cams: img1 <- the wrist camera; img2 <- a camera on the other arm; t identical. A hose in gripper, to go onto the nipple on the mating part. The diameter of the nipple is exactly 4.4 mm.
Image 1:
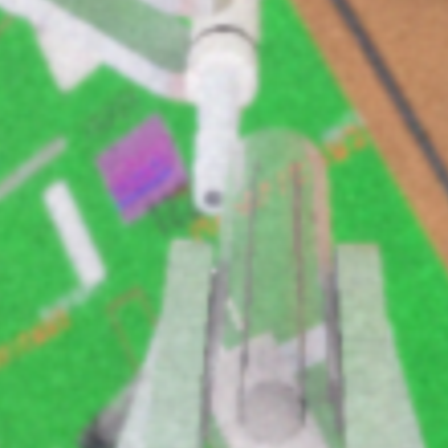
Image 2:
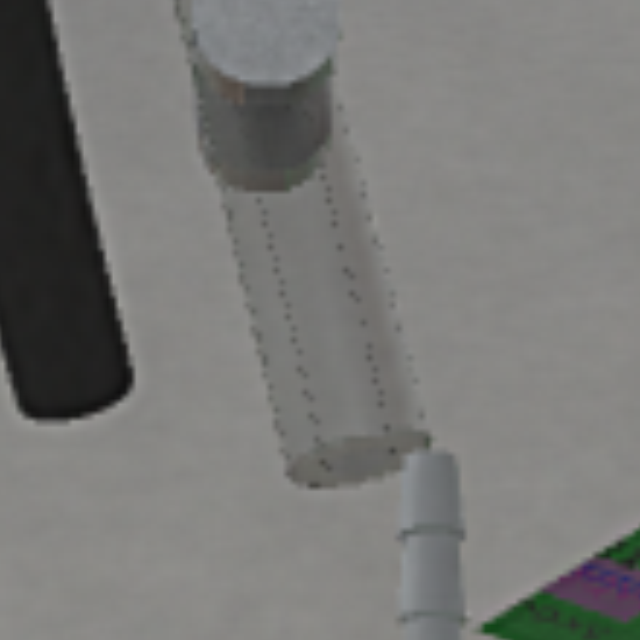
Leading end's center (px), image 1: (275, 176)
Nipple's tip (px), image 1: (213, 198)
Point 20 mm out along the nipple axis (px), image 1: (204, 332)
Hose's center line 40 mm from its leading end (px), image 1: (272, 372)
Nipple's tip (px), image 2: (430, 459)
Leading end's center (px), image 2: (361, 461)
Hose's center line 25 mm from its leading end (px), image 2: (278, 132)
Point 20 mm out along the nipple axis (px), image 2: (427, 176)
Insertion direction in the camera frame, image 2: [0.00, 0.92, -0.38]
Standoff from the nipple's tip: 2.0 mm
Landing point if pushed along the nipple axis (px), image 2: (361, 489)
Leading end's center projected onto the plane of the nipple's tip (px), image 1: (275, 164)
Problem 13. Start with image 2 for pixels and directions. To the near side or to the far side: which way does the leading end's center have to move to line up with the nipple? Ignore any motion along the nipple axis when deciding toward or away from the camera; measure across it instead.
Near side
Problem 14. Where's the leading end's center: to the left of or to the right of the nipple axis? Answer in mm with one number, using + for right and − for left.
-4.5
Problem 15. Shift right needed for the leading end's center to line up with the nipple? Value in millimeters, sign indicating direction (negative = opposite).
4.5
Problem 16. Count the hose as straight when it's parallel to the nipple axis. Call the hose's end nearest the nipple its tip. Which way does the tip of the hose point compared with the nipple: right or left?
Right
